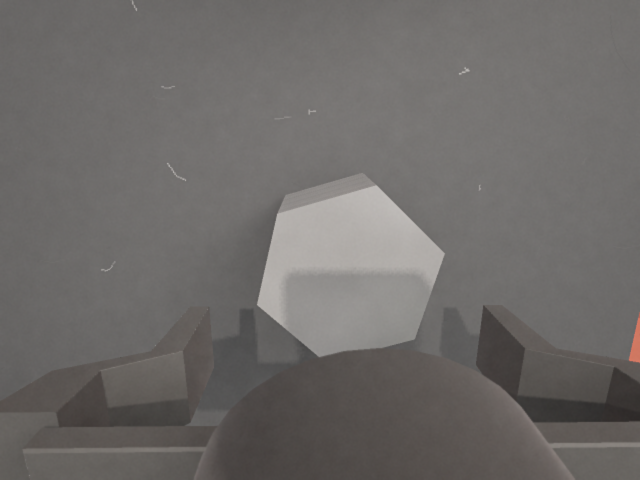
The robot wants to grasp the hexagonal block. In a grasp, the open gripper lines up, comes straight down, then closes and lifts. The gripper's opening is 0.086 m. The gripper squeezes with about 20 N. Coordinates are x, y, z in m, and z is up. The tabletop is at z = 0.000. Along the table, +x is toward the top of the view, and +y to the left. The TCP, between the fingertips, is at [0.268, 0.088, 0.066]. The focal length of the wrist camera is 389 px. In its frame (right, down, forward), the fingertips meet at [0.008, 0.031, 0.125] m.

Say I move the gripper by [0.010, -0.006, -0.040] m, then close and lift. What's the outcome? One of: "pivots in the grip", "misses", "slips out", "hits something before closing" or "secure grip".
secure grip

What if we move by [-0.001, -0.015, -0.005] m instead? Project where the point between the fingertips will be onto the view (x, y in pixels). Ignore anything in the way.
[389, 331]
